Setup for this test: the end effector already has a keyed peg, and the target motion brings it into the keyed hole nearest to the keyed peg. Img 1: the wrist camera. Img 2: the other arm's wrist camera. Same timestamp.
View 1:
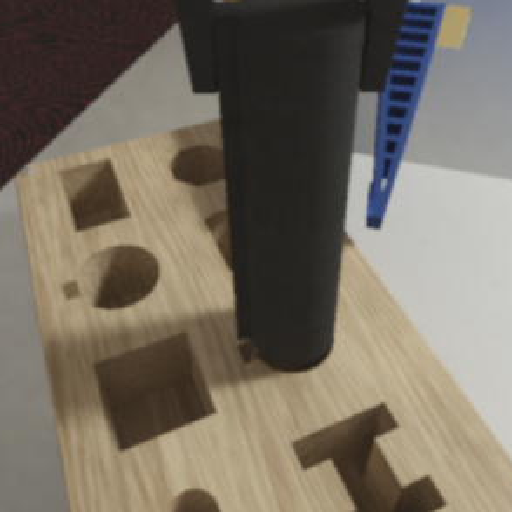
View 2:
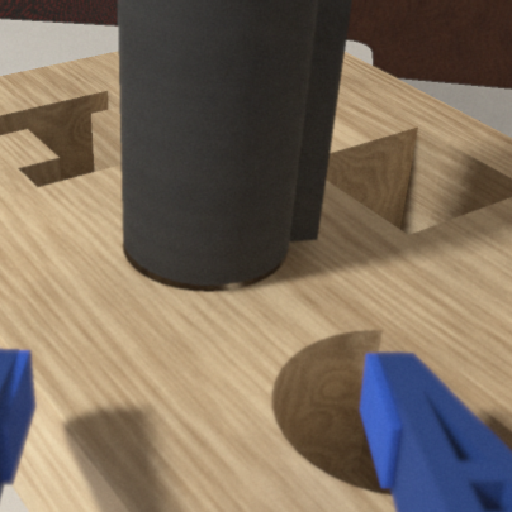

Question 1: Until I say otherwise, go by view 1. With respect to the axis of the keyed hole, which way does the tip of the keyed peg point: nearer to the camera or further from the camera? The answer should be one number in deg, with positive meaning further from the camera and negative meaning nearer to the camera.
-2
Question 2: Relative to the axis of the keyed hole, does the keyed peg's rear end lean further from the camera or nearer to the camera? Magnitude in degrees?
2° further
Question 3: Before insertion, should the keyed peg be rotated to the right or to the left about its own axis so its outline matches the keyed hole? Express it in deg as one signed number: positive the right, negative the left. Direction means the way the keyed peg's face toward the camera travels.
22
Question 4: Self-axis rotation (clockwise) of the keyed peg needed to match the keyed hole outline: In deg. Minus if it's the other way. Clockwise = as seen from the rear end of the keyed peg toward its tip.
-22
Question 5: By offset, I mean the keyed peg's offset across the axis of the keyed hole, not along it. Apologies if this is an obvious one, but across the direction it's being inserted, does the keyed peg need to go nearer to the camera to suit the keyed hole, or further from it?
nearer
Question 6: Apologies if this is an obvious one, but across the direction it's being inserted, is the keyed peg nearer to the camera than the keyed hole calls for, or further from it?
further
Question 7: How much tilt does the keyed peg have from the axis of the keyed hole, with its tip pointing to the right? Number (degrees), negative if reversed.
1
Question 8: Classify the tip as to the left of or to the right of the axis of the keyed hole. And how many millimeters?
0.0 mm
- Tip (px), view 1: (292, 328)
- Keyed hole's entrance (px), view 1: (292, 335)
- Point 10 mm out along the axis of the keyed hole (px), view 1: (293, 317)
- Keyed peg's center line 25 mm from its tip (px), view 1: (293, 278)
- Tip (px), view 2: (206, 235)
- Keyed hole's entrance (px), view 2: (205, 244)
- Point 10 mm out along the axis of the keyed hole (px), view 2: (206, 191)
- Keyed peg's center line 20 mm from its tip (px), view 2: (211, 125)
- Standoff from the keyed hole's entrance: 2.3 mm
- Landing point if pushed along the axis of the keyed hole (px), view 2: (205, 247)
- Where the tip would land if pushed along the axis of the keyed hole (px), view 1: (292, 332)
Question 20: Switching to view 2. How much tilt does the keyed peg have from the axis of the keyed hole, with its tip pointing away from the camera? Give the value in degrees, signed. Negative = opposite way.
2
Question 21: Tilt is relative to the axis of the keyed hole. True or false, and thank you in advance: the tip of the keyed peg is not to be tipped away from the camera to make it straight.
True
